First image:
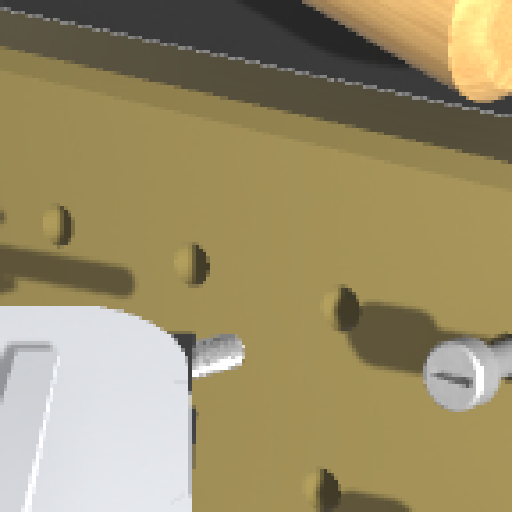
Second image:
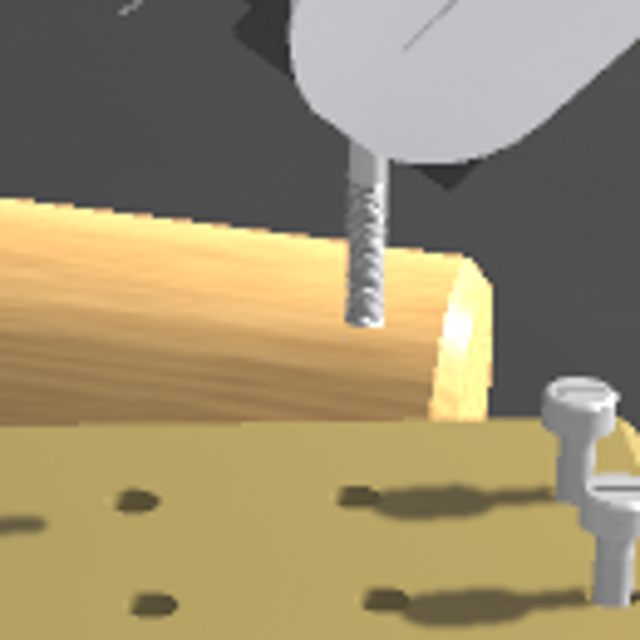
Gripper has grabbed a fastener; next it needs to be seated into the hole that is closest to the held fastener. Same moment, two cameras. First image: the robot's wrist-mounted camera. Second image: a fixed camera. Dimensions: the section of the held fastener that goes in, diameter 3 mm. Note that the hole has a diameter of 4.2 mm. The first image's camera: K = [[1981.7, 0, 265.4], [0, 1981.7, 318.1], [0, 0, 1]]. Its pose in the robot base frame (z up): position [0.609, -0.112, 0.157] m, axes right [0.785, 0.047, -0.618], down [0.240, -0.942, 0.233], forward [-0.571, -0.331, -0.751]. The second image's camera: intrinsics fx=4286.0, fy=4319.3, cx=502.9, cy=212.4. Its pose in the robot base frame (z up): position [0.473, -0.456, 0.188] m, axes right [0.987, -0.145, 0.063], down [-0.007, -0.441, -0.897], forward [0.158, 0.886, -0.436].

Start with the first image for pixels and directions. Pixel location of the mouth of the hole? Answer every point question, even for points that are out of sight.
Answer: (341,308)
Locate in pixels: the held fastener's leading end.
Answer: (231,350)
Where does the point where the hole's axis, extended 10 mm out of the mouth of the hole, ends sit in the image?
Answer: (271,327)
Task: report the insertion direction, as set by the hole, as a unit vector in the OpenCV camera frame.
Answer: [0.61, -0.17, 0.77]
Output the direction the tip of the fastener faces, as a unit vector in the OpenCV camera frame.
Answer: [0.63, -0.15, 0.76]
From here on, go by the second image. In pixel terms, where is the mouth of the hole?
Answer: (355,497)
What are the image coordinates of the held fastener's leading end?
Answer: (364,321)
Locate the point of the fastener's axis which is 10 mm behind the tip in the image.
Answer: (367,198)
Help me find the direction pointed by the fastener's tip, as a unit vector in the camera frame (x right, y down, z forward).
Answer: [-0.03, 0.93, 0.37]
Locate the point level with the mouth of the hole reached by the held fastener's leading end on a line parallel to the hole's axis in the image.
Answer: (356,503)
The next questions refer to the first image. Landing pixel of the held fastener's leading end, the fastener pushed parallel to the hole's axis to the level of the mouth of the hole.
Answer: (339,319)
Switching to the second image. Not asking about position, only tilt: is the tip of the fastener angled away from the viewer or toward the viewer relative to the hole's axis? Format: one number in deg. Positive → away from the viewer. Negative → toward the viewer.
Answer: -1
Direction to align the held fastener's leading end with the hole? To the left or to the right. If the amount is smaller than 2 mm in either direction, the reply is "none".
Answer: none
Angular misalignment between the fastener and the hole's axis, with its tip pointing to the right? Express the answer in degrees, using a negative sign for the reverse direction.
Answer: +1
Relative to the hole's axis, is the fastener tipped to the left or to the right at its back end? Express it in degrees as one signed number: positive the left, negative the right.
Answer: +1
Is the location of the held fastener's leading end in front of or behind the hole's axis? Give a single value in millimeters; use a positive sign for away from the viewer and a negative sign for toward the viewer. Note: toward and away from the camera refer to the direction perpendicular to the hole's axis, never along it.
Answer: -1.0
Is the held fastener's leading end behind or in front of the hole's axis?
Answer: in front
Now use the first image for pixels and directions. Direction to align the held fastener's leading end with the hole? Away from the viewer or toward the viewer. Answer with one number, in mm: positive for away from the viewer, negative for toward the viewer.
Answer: -0.5
